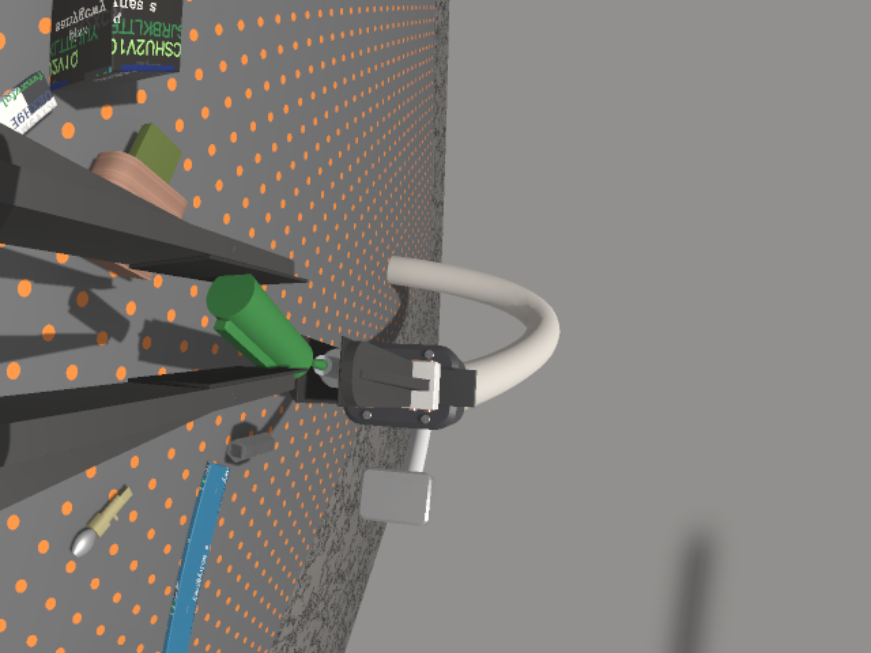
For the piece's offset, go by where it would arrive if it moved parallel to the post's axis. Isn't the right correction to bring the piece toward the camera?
Yes
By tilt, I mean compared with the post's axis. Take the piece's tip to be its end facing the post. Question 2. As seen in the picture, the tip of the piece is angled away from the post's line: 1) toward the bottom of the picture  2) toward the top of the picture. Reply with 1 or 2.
1
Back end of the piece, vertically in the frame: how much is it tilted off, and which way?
17°, up
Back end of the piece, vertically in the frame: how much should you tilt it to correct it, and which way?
17°, down
